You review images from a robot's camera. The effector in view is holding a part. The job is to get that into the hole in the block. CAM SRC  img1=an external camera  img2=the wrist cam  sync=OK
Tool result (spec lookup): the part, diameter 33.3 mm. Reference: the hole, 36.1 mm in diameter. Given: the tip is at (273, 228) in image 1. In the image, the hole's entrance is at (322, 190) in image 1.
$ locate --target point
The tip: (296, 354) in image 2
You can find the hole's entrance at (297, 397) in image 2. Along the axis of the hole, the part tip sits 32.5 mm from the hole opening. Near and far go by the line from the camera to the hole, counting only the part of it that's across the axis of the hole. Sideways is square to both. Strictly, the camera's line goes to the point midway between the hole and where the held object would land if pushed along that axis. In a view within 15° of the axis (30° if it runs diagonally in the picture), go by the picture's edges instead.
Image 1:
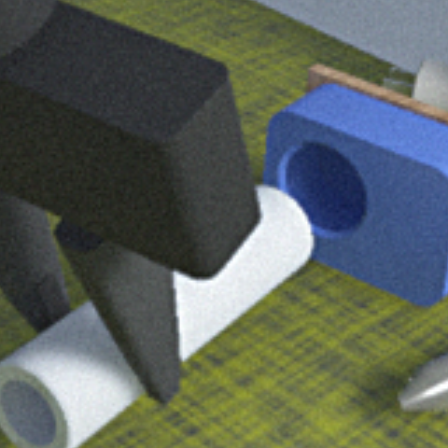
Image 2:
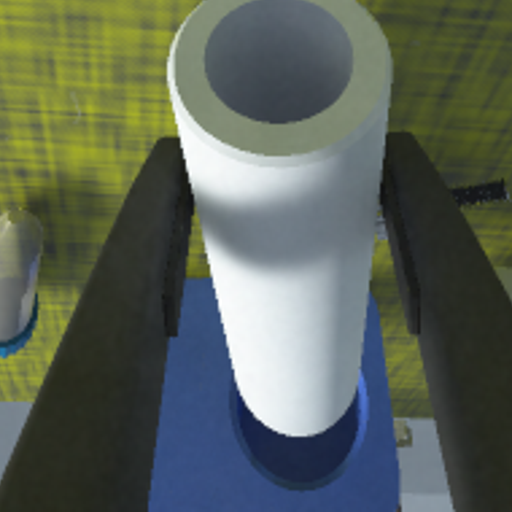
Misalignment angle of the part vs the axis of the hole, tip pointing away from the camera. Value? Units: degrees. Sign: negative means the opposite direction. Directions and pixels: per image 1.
0.2
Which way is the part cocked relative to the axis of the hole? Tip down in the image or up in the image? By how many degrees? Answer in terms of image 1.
up, 0.3 degrees
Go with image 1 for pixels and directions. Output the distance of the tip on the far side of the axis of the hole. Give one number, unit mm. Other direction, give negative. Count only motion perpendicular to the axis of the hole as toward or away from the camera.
1
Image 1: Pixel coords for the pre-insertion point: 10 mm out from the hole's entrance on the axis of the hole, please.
(307, 201)
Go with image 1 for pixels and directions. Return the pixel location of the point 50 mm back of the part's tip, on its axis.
(189, 291)
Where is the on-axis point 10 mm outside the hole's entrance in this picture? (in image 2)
(297, 386)
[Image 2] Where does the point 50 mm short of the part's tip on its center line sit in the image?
(291, 274)
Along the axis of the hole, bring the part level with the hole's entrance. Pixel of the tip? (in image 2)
(297, 392)
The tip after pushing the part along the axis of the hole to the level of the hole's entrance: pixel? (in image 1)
(321, 192)
